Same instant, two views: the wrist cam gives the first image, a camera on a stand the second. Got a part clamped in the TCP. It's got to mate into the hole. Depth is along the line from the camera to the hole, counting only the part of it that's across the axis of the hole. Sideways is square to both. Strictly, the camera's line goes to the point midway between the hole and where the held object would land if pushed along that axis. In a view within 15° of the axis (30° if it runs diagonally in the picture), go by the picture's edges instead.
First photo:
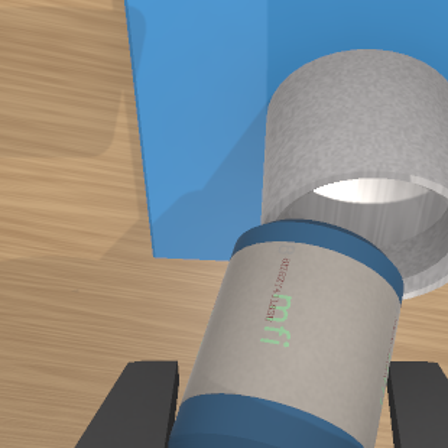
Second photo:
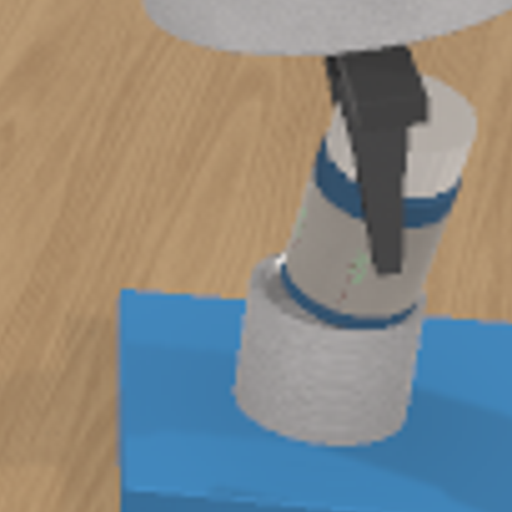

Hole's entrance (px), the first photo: (369, 243)
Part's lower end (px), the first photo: (320, 262)
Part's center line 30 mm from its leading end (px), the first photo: (274, 436)
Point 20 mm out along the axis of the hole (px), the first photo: (375, 348)
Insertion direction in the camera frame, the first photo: [0.03, -0.71, 0.71]
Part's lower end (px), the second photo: (346, 290)
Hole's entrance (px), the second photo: (337, 288)
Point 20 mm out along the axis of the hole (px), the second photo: (350, 206)
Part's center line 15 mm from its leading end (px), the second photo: (364, 238)
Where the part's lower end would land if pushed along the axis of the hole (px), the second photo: (343, 306)
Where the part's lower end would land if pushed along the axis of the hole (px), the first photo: (320, 243)
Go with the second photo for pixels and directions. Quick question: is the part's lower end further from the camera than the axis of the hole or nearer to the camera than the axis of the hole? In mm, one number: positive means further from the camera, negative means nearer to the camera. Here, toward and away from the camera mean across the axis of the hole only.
-8
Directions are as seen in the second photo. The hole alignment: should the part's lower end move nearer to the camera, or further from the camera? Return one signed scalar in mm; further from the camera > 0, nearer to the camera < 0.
8
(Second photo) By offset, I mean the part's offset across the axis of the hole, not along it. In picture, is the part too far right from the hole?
Yes
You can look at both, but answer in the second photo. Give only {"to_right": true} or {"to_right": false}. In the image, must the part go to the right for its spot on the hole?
{"to_right": false}
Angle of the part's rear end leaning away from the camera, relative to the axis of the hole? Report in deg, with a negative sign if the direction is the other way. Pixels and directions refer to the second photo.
-12
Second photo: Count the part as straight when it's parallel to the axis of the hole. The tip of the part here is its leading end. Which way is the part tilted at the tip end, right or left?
Left
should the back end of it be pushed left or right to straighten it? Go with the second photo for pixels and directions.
left
